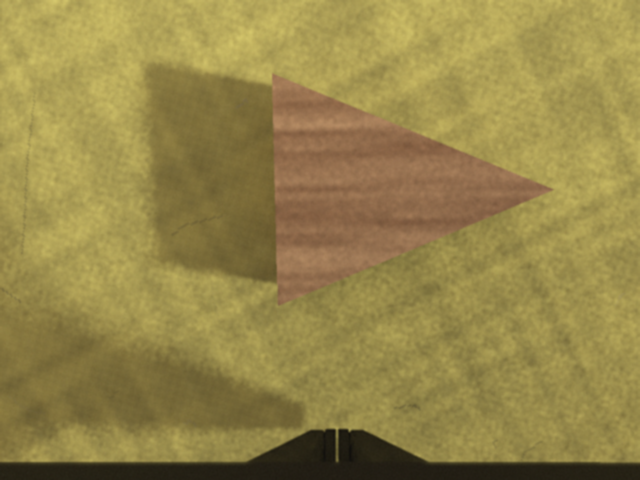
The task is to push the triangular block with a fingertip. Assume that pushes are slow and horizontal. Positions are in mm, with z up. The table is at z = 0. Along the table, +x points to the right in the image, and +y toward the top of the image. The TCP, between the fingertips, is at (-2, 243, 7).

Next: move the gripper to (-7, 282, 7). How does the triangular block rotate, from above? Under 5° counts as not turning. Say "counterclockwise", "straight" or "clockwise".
clockwise
